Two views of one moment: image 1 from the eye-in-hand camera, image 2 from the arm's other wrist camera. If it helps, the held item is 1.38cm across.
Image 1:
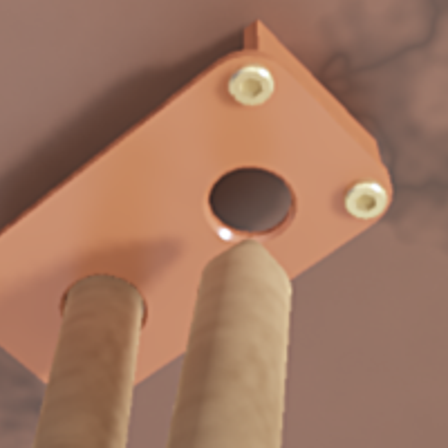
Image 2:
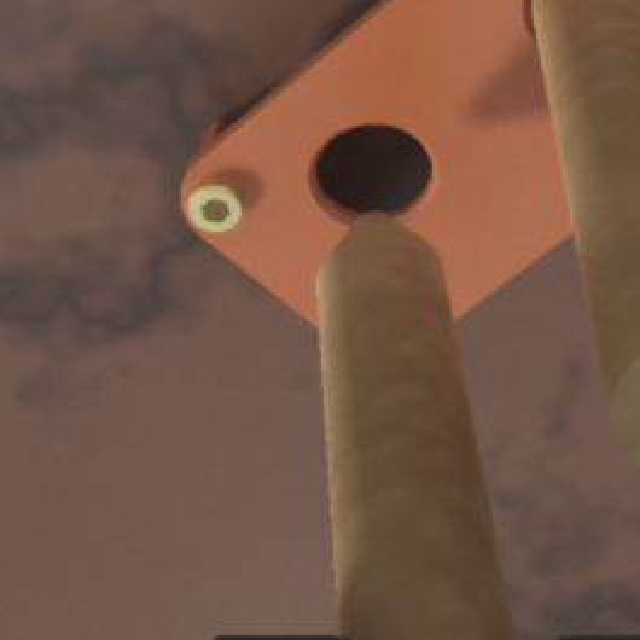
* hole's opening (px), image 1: (249, 205)
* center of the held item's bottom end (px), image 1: (249, 250)
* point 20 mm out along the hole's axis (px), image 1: (252, 290)
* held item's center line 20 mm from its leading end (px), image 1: (236, 347)
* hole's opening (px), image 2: (374, 177)
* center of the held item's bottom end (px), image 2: (373, 227)
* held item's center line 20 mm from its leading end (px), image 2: (391, 366)
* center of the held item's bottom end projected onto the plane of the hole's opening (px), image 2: (375, 170)
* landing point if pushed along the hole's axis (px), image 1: (248, 210)
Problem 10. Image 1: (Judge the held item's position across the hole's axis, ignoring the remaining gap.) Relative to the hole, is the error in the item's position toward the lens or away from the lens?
Away from the lens
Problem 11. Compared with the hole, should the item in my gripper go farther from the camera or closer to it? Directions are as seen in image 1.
It should go closer to the camera.
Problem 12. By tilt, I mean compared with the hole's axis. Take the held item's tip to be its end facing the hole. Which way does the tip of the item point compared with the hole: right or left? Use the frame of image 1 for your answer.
Right
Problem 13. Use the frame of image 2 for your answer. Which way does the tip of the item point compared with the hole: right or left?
Left
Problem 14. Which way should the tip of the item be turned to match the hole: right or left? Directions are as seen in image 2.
Right
